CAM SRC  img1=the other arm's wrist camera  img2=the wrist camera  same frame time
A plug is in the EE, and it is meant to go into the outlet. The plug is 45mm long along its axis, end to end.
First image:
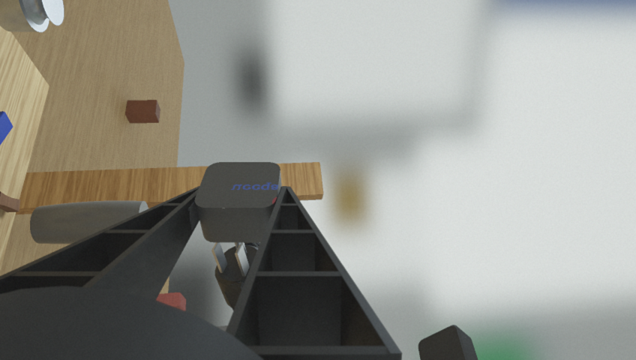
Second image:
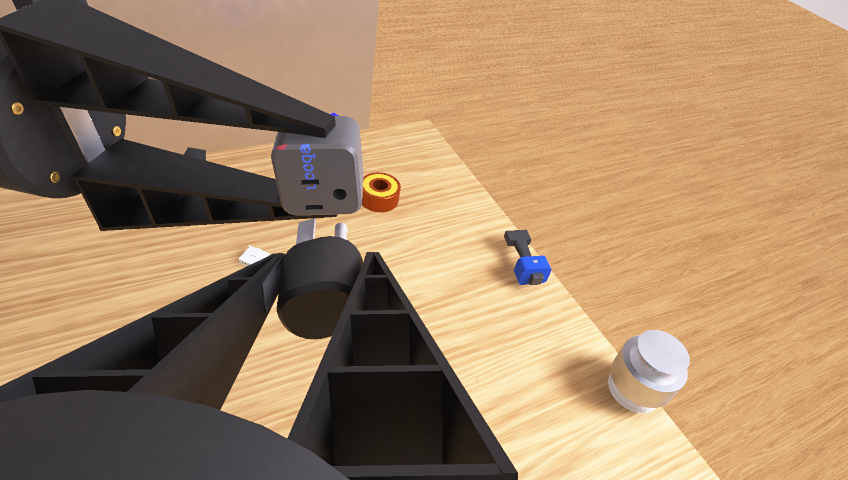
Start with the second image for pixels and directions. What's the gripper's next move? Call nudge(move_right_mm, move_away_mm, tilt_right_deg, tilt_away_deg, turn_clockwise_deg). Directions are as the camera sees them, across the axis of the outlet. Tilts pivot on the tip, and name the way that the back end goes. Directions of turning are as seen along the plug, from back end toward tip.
nudge(-2.3, -3.8, -2, 5, 14)
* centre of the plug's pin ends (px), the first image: x=230, y=239
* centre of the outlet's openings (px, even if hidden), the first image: x=234, y=216
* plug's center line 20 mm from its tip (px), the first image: x=239, y=263
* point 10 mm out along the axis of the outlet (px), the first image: x=236, y=231
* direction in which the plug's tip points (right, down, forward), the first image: [-0.08, -0.75, -0.66]
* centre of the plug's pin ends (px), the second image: x=326, y=230
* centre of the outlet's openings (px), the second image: x=324, y=194
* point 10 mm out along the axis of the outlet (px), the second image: x=322, y=210
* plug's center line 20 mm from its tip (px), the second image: x=324, y=264
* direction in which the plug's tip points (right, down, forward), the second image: [-0.11, -0.61, 0.78]
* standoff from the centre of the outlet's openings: 17 mm
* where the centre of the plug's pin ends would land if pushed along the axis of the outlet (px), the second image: x=329, y=202
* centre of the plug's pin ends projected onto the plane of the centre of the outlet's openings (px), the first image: x=225, y=214
